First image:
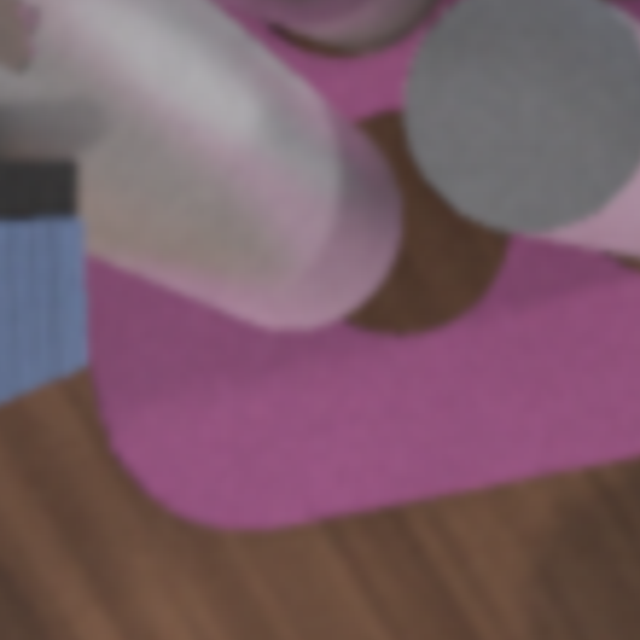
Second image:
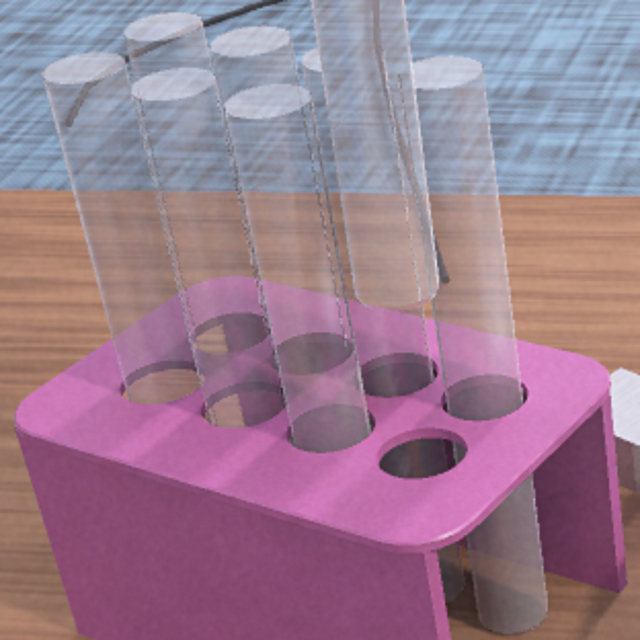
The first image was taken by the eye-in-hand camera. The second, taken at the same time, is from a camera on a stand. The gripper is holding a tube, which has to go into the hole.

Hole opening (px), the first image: x=399, y=222
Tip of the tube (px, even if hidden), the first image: x=294, y=220
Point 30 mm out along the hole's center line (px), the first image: x=296, y=203
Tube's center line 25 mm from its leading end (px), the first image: x=220, y=174
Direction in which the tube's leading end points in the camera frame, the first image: [0.11, 0.09, 0.99]
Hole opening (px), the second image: x=421, y=453
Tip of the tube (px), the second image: x=398, y=295
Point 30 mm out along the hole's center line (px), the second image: x=395, y=287
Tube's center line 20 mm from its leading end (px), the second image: x=380, y=169
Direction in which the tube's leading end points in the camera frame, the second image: [0.06, 0.87, 0.50]
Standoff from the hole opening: 2.91 cm
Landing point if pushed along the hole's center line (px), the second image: x=424, y=455
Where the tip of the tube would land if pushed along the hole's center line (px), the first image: x=393, y=236

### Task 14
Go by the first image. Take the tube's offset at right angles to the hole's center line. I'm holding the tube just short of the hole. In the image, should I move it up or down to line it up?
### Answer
up

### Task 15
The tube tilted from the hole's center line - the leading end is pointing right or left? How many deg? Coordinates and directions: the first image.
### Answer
4° left

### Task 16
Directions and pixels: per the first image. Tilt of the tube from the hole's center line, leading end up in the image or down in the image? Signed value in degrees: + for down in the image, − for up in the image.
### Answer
3

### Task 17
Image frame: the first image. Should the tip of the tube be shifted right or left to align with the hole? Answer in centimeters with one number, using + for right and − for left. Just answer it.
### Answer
0.04
